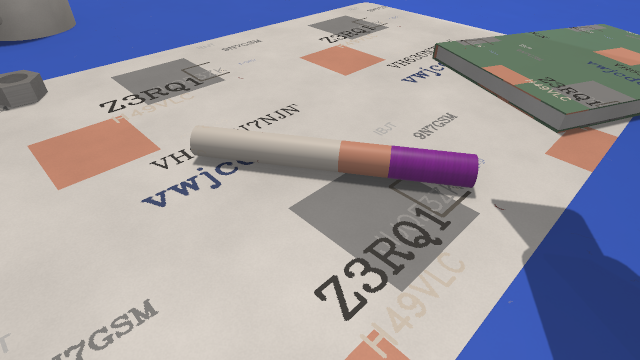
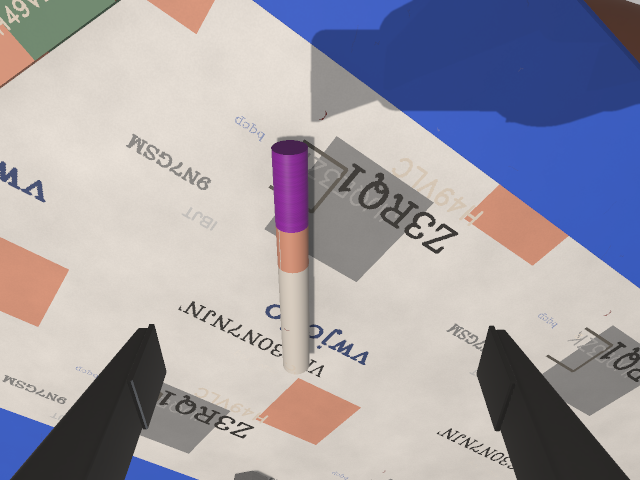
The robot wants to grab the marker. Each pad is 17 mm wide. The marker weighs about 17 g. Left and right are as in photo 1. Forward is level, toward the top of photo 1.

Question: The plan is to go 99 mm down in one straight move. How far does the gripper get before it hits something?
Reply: All the way
